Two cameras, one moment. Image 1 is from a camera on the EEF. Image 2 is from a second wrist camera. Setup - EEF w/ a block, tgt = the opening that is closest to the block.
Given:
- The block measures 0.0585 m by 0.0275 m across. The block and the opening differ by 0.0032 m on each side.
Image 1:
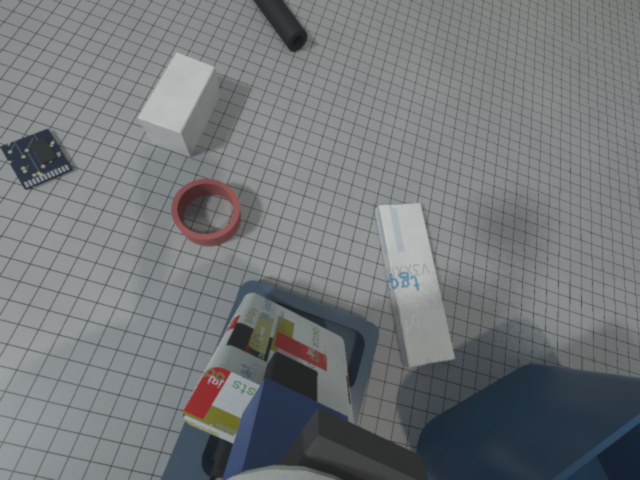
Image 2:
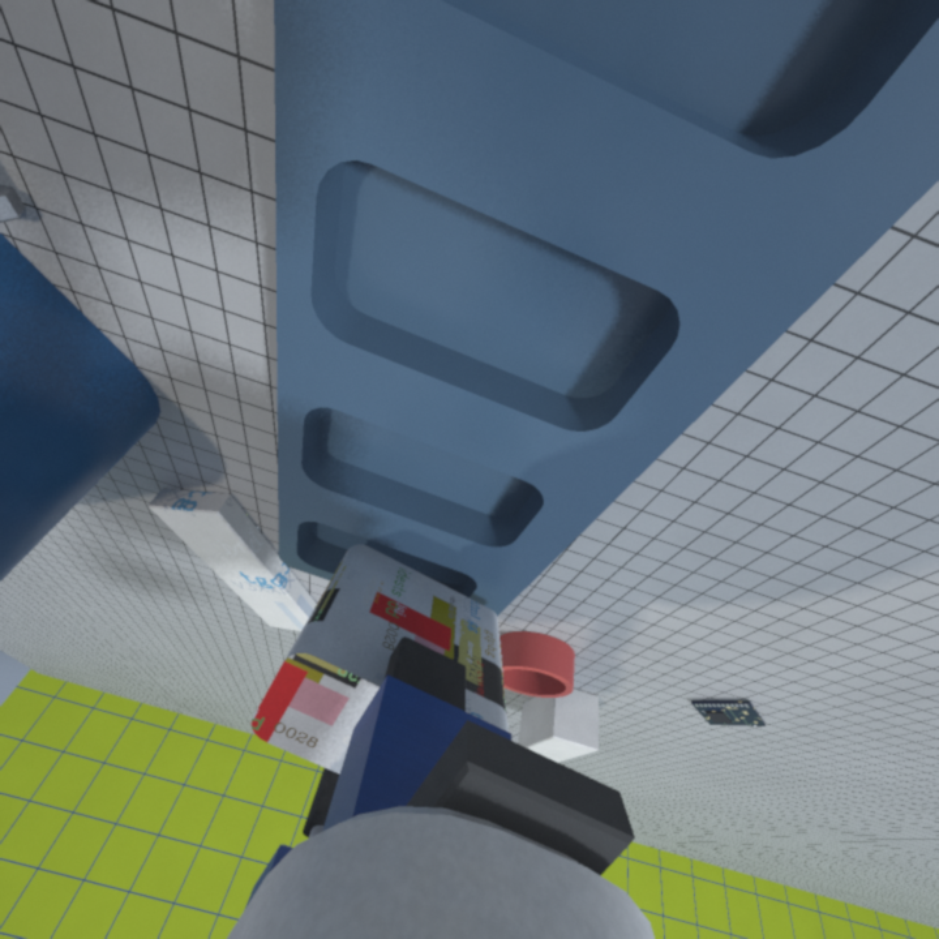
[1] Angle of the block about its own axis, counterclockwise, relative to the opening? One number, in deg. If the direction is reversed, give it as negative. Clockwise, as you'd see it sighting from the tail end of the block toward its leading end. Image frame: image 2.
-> -8.4

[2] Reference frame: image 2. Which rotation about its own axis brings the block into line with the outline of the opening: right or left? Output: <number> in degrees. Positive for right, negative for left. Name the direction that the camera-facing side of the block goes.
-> -8.4

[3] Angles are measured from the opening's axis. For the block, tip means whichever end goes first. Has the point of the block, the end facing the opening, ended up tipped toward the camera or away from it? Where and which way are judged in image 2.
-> Away from it

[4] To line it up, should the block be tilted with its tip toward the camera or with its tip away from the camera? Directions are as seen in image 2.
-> Tilt it 33.6° with its tip toward the camera.

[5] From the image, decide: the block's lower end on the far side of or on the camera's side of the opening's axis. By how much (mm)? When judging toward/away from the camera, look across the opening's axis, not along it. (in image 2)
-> 2.1 mm to the far side

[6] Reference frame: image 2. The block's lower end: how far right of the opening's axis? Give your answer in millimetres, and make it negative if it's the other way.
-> +13.4

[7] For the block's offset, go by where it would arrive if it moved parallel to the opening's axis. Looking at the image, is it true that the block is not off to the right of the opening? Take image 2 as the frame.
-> No

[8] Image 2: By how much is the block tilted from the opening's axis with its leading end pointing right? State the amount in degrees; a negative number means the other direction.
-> -1.2
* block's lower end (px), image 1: (286, 335)
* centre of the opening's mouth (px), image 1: (307, 345)
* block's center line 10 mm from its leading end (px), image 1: (284, 347)
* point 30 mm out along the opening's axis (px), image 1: (316, 349)
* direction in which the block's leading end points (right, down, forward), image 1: [0.00, -0.28, 0.96]
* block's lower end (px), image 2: (411, 608)
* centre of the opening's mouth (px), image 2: (384, 570)
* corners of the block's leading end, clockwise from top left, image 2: (354, 539), (503, 615), (464, 671), (319, 601)
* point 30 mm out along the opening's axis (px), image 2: (354, 652)
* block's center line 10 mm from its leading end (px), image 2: (407, 625)
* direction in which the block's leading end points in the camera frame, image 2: [0.00, -0.28, 0.96]
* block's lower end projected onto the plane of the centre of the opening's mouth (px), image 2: (419, 583)
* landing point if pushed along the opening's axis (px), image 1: (285, 335)

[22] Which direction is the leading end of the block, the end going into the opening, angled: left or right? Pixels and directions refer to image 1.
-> right

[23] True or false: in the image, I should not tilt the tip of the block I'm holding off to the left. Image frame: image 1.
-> False
